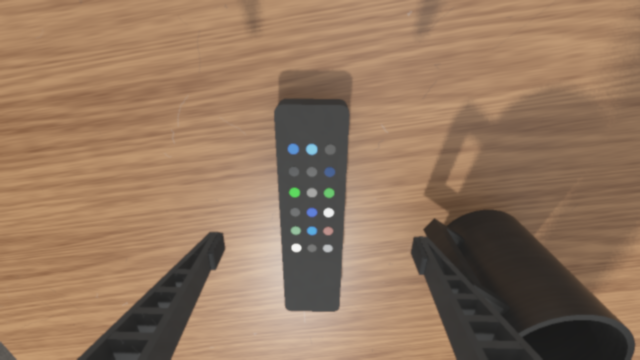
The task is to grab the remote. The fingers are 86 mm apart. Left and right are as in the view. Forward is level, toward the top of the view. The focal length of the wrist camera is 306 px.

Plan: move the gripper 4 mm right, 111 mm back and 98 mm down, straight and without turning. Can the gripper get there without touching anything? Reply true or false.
false
